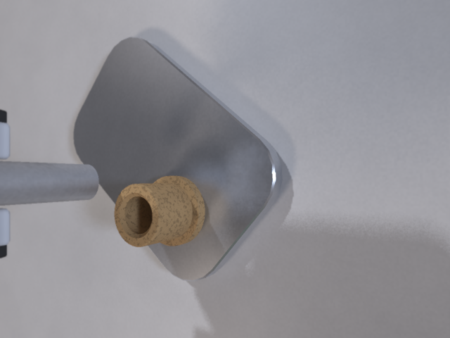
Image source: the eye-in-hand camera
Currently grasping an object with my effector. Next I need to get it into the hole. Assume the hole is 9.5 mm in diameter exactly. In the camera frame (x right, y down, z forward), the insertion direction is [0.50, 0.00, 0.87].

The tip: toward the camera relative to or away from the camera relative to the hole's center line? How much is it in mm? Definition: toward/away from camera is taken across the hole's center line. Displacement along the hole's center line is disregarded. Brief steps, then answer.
Tip at x=86, y=182, hole at x=135, y=215
Gap along the axis ≈ 4.3 mm
Pushed straight in, it lands at x=100, y=181
Its miss has a component of 32.7 px away from the camera
Scale that way ≈ 2.74 px/mm
Offset = 32.7 / 2.74 = 11.9 mm
Final answer: Away, 11.9 mm
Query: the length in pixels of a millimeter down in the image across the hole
4.0
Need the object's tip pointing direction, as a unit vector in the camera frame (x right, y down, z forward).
[0.50, 0.00, 0.86]
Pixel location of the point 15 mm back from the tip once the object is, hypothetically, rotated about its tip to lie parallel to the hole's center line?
x=28, y=183
